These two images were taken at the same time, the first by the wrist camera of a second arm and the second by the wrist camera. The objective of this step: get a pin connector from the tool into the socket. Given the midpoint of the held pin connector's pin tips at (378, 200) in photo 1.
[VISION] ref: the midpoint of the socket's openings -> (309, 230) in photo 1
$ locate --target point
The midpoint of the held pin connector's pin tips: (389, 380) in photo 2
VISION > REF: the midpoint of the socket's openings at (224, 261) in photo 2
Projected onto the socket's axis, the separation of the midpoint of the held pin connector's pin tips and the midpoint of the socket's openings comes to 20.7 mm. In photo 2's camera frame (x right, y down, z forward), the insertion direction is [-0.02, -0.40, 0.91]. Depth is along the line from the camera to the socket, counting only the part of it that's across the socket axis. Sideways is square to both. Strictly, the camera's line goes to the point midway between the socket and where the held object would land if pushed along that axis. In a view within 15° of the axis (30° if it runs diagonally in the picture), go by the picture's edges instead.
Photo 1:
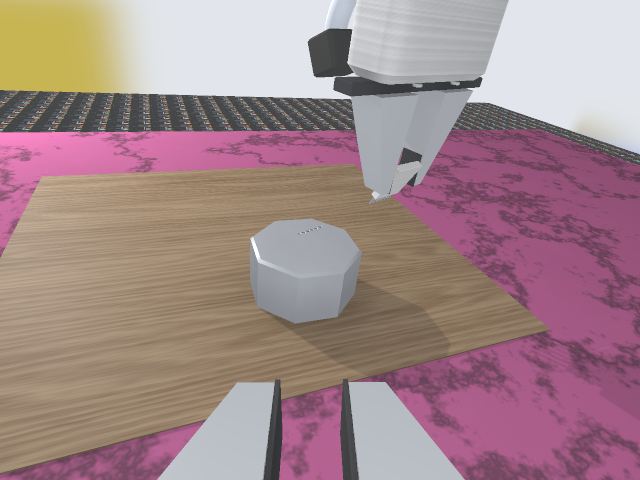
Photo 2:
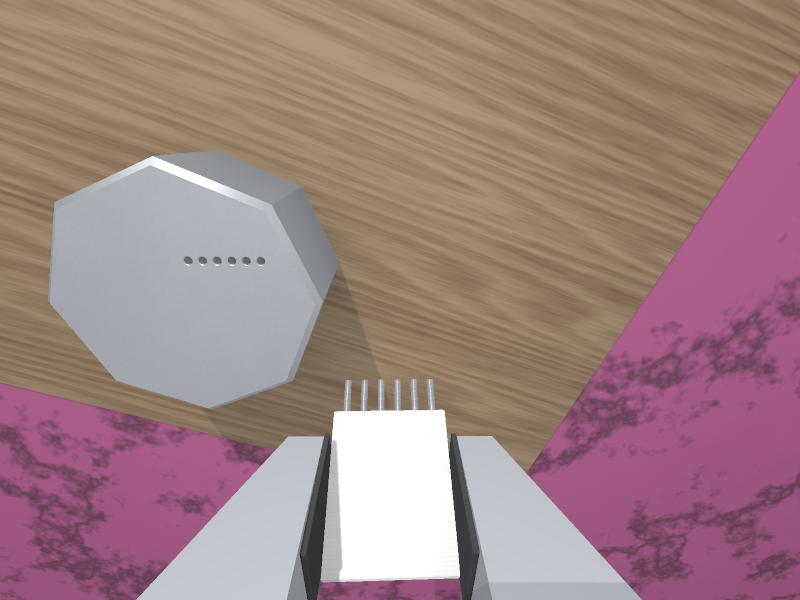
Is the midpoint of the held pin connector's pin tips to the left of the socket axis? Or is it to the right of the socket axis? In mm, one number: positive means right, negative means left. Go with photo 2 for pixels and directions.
+45
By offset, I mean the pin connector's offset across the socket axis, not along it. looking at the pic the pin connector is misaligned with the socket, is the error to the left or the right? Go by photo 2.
to the right
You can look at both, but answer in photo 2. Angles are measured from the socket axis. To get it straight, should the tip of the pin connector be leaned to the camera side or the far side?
Lean it 27° to the far side.
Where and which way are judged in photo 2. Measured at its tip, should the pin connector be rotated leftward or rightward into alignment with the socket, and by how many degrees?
Rightward, 14°
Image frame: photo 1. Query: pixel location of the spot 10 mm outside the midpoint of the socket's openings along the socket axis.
(311, 216)
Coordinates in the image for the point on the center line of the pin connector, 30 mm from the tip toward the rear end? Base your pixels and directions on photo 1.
(405, 170)
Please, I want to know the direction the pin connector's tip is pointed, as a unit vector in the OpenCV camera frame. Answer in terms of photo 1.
[-0.42, 0.52, 0.74]
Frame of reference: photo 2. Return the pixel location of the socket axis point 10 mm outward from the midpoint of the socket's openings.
(205, 275)
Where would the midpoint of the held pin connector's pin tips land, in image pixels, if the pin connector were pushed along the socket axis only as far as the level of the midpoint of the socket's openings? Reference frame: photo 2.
(389, 334)
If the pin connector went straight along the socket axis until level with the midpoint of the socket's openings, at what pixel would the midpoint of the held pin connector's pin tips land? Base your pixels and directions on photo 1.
(373, 227)
